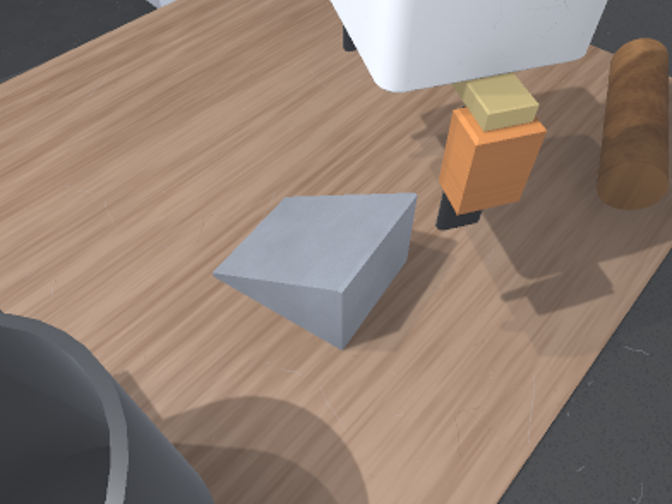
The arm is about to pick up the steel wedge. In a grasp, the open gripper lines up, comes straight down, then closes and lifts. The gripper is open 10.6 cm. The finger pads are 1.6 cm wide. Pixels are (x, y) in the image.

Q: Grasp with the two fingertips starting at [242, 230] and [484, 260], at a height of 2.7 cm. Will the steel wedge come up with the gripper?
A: No
